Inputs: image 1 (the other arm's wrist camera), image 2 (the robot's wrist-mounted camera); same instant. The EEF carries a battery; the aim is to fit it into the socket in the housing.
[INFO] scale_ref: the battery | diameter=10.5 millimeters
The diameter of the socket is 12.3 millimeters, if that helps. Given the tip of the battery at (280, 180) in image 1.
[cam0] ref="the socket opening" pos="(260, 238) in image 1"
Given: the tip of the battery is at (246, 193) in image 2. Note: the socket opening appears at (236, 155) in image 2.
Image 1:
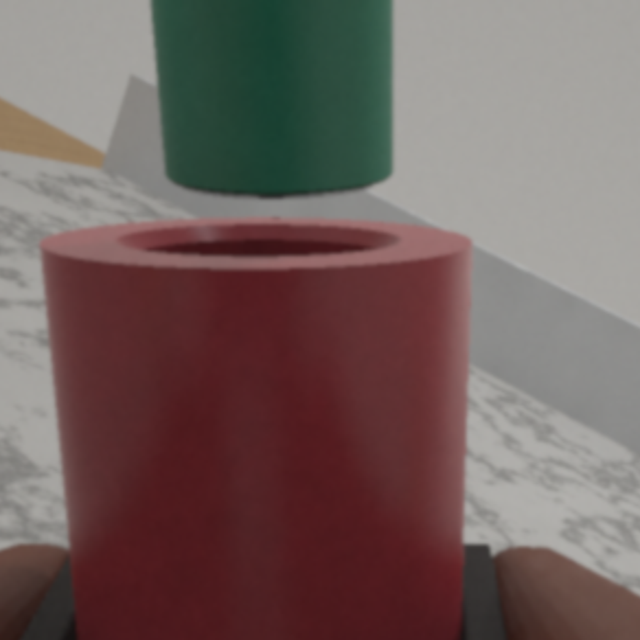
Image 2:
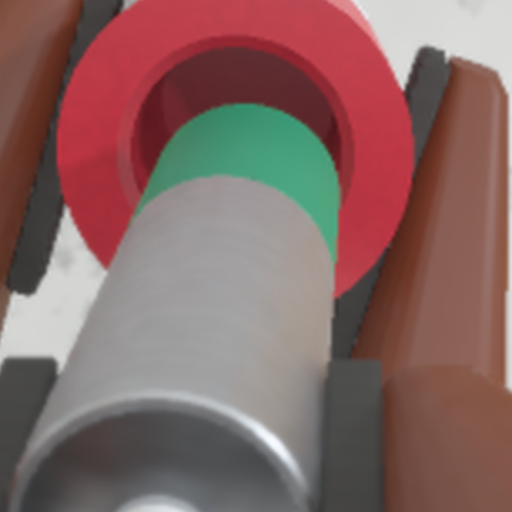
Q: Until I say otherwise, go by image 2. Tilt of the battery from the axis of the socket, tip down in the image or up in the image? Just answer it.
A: Up
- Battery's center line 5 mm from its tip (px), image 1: (275, 64)
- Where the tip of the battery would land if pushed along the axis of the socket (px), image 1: (282, 242)
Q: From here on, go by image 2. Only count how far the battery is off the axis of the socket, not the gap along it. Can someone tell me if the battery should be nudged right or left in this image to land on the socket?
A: It should be nudged left.
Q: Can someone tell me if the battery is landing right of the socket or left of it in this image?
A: It's landing right of it.
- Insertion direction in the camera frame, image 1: [-0.01, 0.94, 0.35]
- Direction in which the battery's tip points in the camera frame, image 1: [0.00, 0.90, 0.43]
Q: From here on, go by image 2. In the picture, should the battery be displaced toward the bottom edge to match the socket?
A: No
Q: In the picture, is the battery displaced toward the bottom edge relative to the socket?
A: Yes
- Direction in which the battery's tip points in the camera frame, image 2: [-0.01, -0.35, 0.94]
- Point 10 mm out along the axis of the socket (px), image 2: (229, 184)
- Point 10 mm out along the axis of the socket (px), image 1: (253, 13)
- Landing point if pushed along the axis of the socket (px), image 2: (248, 185)
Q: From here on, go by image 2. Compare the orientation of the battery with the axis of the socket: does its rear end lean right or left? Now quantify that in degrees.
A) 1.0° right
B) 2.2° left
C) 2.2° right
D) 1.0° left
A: B
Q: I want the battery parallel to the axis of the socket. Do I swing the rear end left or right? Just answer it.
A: Right
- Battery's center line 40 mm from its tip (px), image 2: (172, 491)
